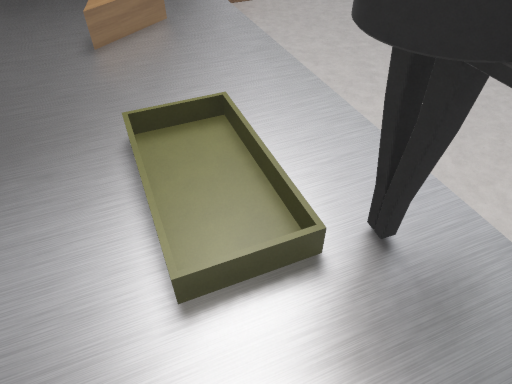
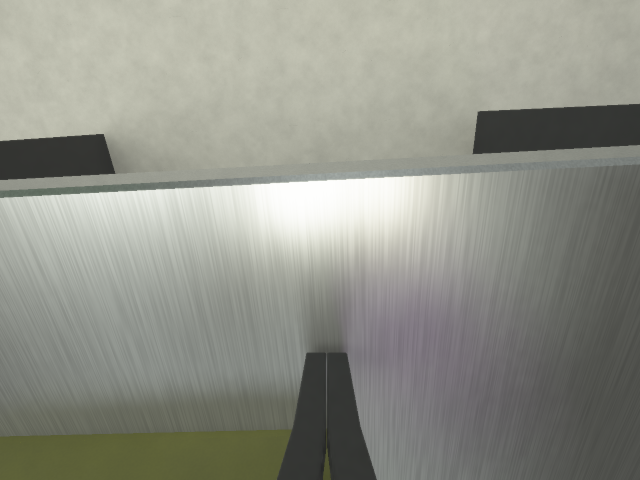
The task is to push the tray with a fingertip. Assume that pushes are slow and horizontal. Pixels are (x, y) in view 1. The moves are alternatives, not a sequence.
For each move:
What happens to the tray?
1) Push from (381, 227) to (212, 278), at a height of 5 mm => It slides, and turns clockwise by about 30° (seen from above).
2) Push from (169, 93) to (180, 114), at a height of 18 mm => It slides along with almost no turn.
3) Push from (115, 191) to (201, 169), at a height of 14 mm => It slides along with almost no turn.
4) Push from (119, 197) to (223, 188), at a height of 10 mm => It slides, and turns counterclockwise by about 15° (seen from above).
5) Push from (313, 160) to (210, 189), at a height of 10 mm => It slides, and turns clockwise by about 15° (seen from above).
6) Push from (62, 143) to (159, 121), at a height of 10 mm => It slides, and turns clockwise by about 15° (seen from above).
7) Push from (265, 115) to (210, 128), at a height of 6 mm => It slides, and turns counterclockwise by about 15° (seen from above).
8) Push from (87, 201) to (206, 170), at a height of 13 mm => It slides along with almost no turn.
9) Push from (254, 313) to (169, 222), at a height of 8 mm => It slides, and turns clockwise by about 20° (seen from above).
